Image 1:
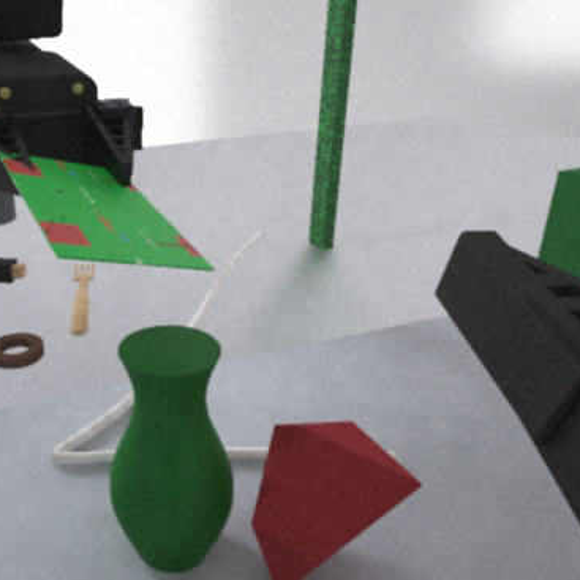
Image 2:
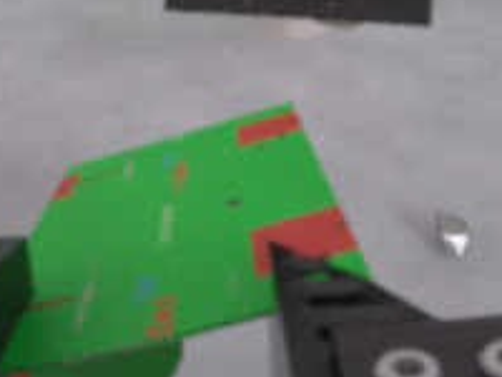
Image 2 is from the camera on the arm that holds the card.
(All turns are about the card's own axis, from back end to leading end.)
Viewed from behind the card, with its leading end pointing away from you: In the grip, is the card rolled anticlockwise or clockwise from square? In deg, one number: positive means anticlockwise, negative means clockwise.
+15.7

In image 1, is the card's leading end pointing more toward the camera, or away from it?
toward
